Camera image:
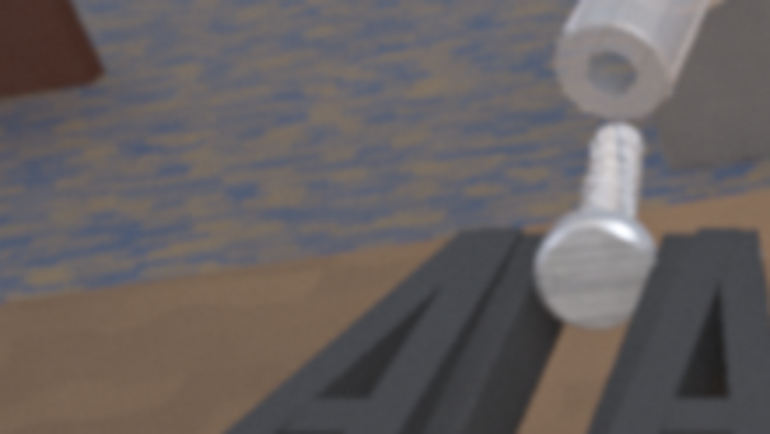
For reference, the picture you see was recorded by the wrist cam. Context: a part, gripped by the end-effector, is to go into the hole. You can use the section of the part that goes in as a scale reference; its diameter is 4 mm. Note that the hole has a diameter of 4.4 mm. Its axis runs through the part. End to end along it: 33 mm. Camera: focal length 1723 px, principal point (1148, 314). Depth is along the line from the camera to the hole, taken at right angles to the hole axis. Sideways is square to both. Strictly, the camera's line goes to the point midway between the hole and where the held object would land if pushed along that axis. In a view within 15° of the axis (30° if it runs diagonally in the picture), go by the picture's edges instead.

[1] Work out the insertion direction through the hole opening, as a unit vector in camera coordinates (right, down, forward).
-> [0.00, -0.61, 0.79]
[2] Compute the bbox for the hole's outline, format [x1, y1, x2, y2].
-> [585, 51, 637, 95]
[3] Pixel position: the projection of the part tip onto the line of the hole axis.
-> (574, 147)
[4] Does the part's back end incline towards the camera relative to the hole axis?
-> Yes
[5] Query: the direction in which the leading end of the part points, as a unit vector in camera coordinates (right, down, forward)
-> [-0.24, -0.35, 0.91]
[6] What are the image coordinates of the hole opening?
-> (611, 73)
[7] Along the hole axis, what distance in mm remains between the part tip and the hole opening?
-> 12.1 mm
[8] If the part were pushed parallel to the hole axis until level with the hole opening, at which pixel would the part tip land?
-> (652, 72)
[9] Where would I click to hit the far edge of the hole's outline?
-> (602, 92)
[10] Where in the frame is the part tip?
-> (618, 146)
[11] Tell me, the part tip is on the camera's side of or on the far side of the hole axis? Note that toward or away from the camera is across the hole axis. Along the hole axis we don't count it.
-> Camera's side
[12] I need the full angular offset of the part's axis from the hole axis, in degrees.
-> 21.4
